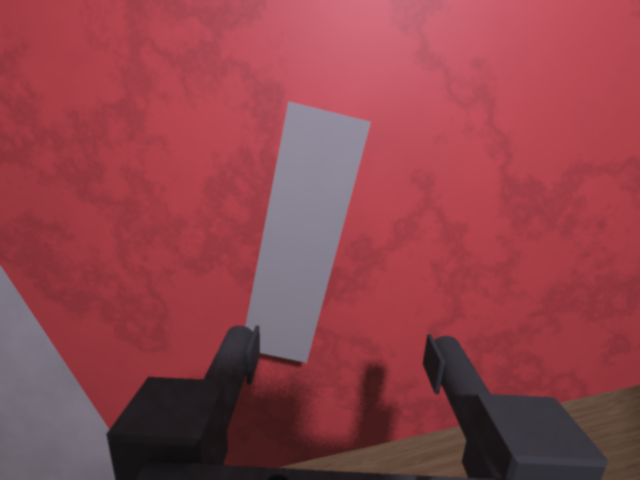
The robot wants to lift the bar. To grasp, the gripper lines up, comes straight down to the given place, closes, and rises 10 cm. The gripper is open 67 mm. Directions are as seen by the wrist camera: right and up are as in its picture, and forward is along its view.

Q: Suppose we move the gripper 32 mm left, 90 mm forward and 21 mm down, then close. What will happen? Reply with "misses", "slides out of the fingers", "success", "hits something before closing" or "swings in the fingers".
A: success

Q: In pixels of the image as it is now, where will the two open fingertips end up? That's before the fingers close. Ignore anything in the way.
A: (235, 331) and (335, 336)

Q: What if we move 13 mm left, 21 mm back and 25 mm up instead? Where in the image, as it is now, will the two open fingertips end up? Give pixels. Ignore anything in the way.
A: (210, 287) and (404, 297)

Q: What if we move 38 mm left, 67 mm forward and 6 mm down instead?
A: (217, 316) and (327, 321)

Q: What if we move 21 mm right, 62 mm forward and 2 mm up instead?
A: (314, 305) and (427, 311)

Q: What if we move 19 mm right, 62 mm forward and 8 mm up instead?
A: (310, 296) and (423, 301)
